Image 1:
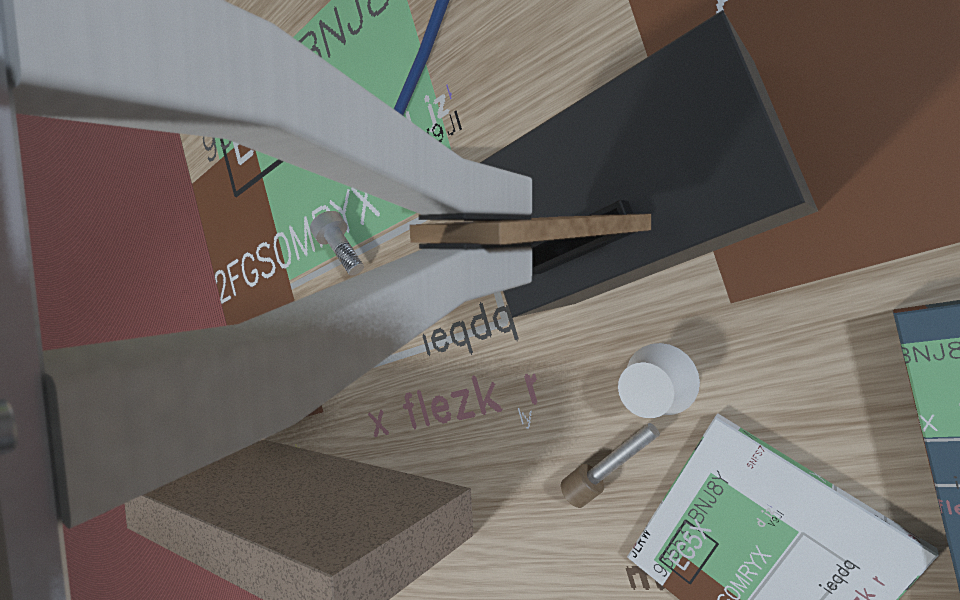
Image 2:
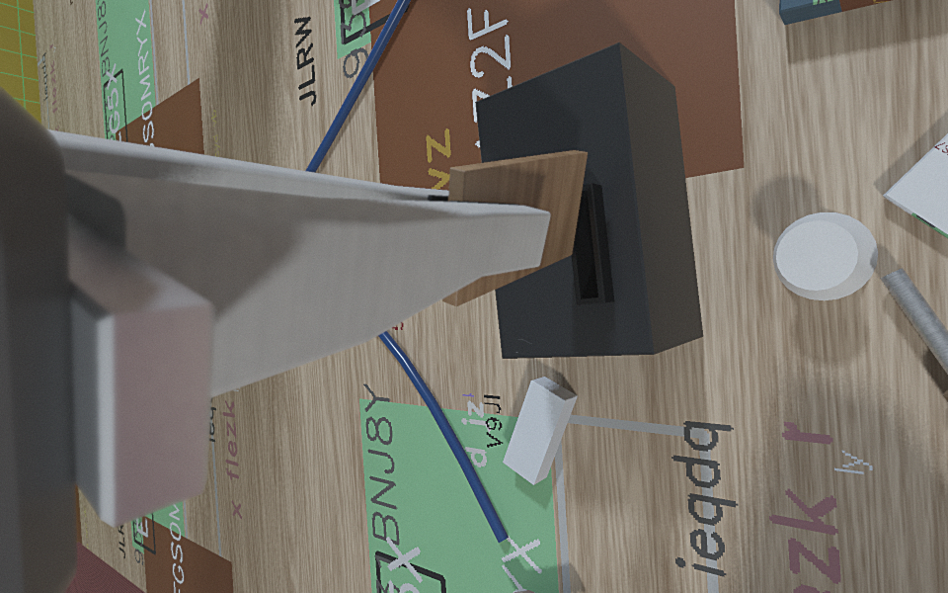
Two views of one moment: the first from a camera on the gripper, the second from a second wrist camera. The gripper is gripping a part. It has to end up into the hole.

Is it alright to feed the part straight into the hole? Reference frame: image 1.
Not yet. Swing the part's tail end 4° toward the top of the picture and 12° nearer to the camera, pivoting on its tip. Twist it 23° anticlockwise, as seen from its tail end. Shift the part 5.2 mm toward the bottom of the picture and 11.1 mm further from the camera. Then push it straight in.
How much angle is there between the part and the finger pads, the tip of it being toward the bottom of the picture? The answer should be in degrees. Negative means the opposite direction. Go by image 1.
-3
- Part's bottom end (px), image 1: (602, 222)
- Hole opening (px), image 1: (572, 239)
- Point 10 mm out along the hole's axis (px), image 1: (557, 239)
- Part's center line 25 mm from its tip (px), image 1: (546, 226)
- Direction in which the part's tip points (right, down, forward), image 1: [0.74, -0.14, 0.66]
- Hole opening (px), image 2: (583, 245)
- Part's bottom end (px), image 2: (573, 204)
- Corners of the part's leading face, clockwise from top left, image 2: (574, 150), (588, 152), (572, 254), (560, 251)
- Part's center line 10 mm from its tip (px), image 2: (557, 208)
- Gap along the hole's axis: 3.9 mm
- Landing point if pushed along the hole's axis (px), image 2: (579, 205)
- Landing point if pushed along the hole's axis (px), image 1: (607, 223)
